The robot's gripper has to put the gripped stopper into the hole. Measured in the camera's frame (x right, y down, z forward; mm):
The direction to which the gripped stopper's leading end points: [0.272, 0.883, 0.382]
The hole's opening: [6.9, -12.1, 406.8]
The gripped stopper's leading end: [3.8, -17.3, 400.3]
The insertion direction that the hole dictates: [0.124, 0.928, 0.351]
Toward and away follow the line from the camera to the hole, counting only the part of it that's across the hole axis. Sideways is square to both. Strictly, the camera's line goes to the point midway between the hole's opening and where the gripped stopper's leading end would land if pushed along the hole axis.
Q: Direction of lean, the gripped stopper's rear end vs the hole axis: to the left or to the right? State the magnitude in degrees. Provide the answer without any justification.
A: 9° left
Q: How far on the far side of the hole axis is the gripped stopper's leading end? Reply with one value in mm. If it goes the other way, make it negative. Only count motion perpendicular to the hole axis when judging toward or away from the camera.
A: -4.2
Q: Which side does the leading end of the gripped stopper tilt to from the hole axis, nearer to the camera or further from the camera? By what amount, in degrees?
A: 2° further
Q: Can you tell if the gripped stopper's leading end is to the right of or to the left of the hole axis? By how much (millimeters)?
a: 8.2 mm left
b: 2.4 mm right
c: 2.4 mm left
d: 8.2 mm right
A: c
